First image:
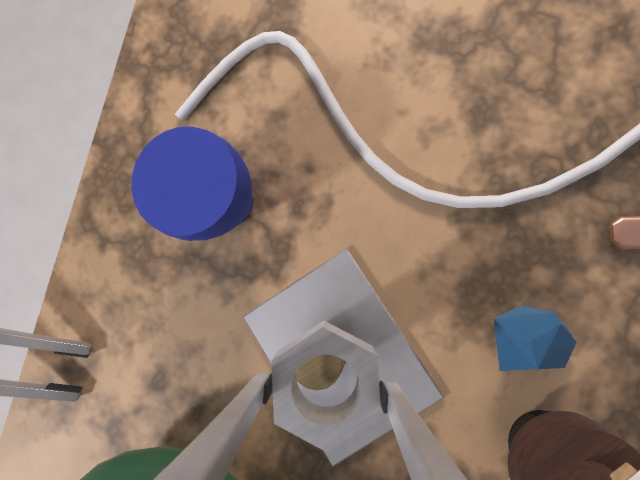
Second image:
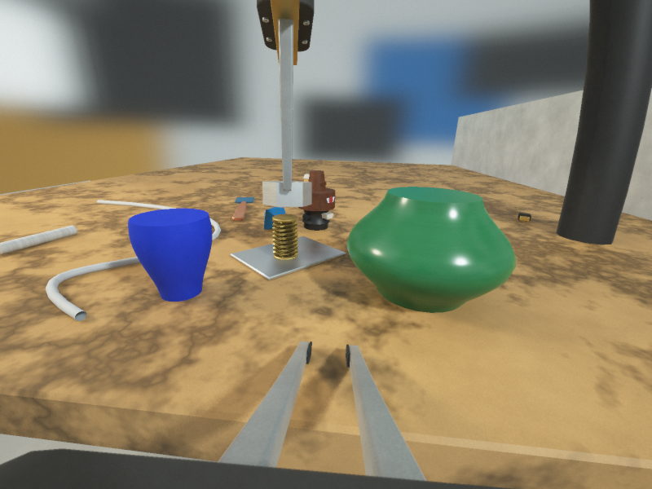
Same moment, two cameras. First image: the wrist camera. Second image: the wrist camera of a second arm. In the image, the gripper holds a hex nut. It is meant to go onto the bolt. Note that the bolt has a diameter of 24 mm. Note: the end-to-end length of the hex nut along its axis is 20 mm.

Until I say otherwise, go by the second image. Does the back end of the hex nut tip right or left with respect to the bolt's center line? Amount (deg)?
0°
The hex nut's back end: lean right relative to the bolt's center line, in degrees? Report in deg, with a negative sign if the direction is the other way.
0
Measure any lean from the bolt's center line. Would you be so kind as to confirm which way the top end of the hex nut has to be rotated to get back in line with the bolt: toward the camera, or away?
Toward
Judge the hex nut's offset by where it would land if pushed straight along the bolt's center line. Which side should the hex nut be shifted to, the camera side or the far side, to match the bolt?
The camera side, 6 mm.
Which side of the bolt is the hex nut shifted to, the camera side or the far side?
The far side, 6 mm.
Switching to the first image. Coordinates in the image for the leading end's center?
(326, 375)
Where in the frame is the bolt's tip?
(315, 363)
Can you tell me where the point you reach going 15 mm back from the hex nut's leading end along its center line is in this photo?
(326, 385)
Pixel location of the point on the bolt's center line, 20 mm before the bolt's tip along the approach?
(308, 373)
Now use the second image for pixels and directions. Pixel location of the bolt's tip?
(285, 216)
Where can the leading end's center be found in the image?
(287, 204)
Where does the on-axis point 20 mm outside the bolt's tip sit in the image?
(284, 195)
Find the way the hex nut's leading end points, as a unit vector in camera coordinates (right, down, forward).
[-0.02, 0.97, 0.23]
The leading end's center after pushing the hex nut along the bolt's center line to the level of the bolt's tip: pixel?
(287, 215)
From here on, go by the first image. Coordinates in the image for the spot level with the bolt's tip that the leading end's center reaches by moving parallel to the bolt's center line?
(329, 369)
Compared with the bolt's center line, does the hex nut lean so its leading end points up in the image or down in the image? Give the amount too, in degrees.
1° up
